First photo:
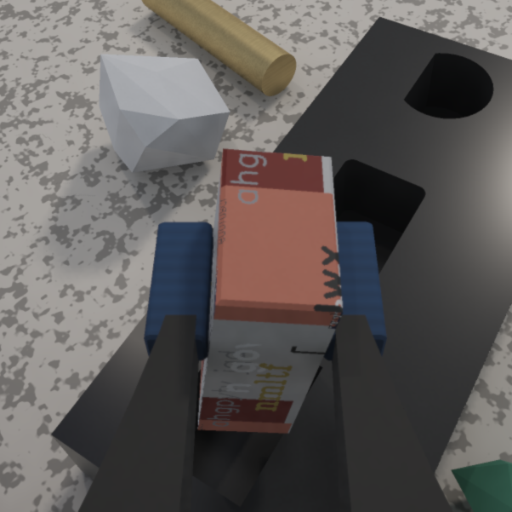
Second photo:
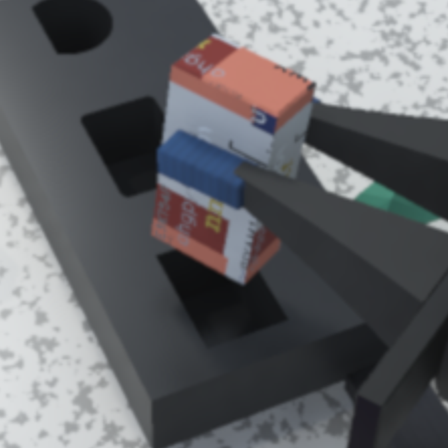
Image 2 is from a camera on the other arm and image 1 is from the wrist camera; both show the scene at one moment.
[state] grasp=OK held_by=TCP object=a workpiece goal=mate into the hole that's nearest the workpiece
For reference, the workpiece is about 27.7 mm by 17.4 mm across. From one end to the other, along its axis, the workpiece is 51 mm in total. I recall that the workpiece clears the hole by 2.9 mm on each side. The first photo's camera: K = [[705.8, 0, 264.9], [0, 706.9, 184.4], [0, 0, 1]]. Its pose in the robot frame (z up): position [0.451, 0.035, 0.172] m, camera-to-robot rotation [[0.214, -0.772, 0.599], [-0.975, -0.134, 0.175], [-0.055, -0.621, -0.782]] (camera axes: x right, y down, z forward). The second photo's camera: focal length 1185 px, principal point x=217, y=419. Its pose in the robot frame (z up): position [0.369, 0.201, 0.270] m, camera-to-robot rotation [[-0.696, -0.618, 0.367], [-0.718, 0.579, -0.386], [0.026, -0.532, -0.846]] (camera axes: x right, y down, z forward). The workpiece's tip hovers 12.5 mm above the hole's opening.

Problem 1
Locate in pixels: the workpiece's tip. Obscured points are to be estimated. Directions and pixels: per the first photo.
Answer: x=244, y=363
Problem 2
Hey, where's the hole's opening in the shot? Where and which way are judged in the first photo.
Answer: x=237, y=405
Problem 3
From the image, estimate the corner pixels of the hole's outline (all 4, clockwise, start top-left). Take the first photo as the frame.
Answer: x=235, y=319, x=323, y=367, x=240, y=506, x=147, y=445
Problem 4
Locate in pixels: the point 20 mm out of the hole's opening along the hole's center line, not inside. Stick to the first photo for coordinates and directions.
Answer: x=228, y=365
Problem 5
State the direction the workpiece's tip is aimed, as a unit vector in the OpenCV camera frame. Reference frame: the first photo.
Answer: [-0.12, 0.61, 0.78]
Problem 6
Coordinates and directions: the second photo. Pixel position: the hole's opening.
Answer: x=220, y=287
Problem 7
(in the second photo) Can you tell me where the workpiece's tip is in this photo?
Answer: x=215, y=243
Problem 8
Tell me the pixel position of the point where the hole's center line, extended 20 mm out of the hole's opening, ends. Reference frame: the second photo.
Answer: x=223, y=236
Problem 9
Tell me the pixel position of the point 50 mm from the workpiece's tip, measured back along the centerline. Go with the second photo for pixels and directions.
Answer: x=244, y=74
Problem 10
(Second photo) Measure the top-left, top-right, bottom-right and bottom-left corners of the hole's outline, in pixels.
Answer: x=155, y=255, x=233, y=229, x=288, y=319, x=207, y=349
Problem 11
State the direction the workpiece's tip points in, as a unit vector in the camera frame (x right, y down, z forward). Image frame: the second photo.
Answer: [-0.13, 0.64, 0.76]
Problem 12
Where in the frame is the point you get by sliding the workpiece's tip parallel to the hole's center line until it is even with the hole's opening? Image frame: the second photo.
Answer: x=214, y=274
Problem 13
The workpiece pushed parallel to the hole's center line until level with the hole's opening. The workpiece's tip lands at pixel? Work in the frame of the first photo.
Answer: x=249, y=388
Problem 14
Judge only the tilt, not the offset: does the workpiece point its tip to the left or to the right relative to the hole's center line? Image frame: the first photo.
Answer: left
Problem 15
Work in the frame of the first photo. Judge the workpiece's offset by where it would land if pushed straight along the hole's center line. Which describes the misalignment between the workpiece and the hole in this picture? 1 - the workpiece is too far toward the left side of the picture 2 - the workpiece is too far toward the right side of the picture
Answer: 2
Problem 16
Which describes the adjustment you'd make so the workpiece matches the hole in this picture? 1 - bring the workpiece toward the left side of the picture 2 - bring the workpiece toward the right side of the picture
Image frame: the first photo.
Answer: 1
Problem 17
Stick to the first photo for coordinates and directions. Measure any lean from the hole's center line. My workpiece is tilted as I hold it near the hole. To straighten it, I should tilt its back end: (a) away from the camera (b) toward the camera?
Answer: a
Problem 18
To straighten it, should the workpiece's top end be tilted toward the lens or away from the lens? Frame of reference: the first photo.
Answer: Away from the lens, 3 degrees.
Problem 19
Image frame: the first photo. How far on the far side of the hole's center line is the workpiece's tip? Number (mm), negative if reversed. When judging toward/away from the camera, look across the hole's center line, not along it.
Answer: +3.1
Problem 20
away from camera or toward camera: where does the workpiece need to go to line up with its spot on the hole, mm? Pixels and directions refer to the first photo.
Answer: toward camera, 3.1 mm
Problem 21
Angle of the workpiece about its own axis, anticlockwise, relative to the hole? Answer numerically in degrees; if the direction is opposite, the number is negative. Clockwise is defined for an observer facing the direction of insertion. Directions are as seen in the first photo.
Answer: +32
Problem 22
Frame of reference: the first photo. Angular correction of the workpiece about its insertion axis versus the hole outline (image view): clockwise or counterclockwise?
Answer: clockwise
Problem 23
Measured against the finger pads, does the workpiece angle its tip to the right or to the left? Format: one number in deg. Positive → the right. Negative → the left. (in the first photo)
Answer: -7
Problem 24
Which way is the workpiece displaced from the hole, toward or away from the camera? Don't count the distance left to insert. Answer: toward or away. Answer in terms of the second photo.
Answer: away
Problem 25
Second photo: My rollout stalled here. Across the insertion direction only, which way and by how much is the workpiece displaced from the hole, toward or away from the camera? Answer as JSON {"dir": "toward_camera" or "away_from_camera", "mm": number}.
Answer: {"dir": "away_from_camera", "mm": 4.0}
